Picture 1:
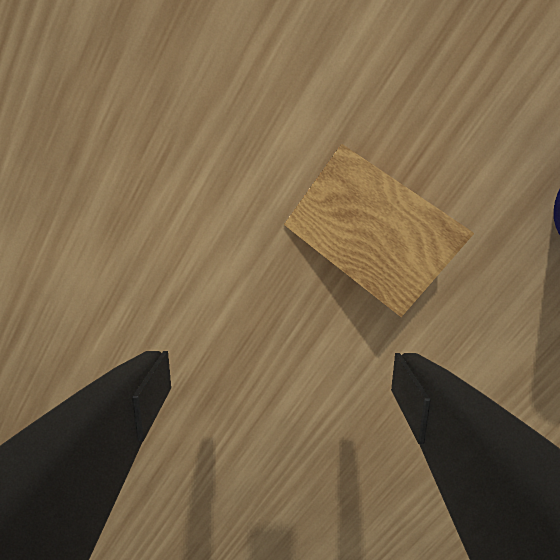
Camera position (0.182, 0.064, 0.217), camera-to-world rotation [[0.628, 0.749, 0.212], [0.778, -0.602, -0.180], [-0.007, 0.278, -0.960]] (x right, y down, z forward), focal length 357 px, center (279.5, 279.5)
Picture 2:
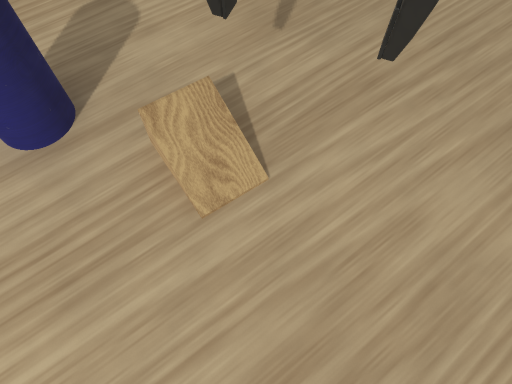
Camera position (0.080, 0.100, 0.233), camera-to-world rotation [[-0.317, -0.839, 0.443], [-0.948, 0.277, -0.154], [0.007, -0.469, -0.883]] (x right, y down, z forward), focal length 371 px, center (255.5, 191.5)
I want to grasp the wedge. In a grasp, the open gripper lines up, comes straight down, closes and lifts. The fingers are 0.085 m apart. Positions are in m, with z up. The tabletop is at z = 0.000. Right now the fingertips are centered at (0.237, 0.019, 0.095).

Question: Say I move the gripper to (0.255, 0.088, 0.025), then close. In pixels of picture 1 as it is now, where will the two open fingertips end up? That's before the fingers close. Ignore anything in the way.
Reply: (322, 255) and (478, 256)

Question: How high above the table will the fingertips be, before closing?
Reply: 0.025 m

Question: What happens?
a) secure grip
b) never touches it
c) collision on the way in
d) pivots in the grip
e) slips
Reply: e
